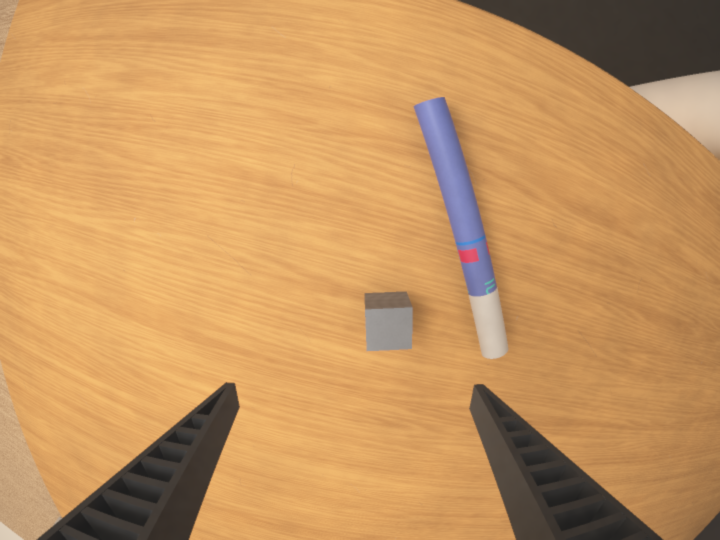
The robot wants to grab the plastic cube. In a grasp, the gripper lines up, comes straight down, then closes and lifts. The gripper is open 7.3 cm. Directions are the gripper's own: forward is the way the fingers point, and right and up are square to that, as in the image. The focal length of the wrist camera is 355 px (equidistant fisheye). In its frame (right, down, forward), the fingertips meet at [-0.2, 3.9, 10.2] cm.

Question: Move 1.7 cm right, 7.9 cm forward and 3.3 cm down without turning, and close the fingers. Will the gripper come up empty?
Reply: Yes.

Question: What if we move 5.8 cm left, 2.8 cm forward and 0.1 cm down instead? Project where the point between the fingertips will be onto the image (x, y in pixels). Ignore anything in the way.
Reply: [207, 350]

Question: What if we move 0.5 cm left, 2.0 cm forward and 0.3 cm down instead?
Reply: [340, 372]
